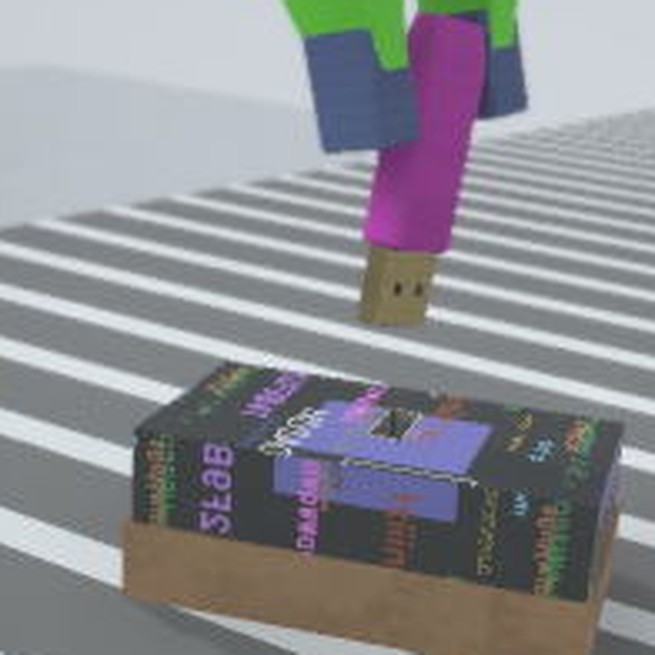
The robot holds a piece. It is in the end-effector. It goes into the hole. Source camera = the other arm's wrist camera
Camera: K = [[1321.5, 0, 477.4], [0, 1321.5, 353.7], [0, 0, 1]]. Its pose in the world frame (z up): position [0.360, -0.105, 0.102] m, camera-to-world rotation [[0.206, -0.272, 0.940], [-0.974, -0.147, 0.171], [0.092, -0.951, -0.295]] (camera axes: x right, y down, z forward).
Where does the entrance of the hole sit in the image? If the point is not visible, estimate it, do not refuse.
[395, 424]

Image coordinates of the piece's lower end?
[390, 322]

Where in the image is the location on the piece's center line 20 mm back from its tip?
[415, 195]

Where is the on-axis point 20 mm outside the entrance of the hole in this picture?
[405, 303]

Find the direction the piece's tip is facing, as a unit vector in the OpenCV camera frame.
[-0.20, 0.97, 0.16]

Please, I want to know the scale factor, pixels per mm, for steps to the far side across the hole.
2.2

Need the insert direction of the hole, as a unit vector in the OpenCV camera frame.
[-0.09, 0.95, 0.29]

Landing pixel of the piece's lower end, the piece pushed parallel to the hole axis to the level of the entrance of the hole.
[382, 421]

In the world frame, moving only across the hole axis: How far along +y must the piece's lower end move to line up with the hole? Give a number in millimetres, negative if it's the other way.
-2

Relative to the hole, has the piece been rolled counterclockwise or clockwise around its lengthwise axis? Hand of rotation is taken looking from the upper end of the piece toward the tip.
clockwise

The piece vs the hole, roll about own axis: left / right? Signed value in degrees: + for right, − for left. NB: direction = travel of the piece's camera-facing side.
-24.8

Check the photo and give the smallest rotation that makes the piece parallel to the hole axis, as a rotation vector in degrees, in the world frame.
[-5, -9, 0]

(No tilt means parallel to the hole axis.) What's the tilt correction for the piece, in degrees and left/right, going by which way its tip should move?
6.7° right

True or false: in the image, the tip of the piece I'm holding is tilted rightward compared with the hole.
False

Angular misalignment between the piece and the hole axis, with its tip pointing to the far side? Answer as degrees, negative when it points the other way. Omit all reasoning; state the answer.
-7.3

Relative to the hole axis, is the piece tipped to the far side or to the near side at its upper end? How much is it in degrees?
far side, 7.3°
